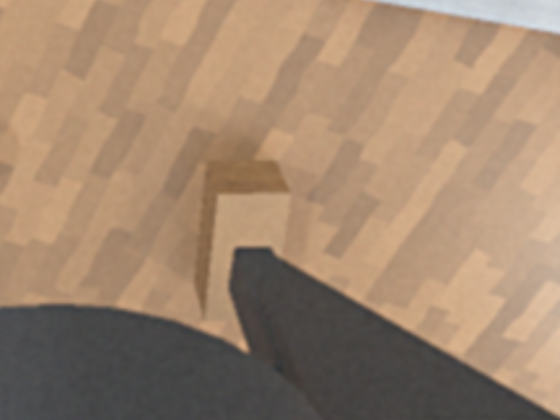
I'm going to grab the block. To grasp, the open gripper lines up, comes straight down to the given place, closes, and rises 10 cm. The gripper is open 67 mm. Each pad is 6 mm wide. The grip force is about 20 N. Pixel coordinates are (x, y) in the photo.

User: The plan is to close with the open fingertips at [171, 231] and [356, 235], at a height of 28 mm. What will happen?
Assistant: The fingers miss it, and close on air.
